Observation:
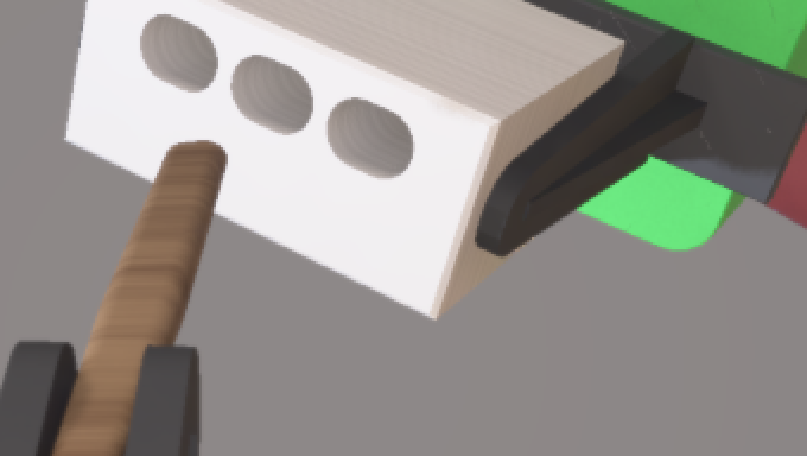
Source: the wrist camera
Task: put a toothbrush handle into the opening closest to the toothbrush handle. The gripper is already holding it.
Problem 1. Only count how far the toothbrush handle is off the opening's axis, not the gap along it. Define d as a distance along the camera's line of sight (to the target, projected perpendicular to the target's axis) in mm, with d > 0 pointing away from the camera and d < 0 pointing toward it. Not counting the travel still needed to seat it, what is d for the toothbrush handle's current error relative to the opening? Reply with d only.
-4.6
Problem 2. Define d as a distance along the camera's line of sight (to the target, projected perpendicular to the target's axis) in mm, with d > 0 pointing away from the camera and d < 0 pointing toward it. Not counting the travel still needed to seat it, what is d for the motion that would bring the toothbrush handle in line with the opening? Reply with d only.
4.6
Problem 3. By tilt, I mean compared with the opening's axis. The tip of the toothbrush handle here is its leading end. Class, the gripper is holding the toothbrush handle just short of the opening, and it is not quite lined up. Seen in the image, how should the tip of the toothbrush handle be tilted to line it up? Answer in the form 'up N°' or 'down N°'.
down 11°
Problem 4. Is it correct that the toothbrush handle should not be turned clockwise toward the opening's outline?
No
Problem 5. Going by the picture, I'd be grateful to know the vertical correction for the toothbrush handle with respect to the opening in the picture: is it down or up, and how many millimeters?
Up, 2.7 mm
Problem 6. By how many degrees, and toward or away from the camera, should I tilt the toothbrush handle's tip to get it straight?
25 degrees, toward the camera.
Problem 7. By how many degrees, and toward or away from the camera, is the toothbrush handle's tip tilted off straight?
25 degrees, away from the camera.
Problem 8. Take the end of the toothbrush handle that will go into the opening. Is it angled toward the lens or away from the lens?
Away from the lens
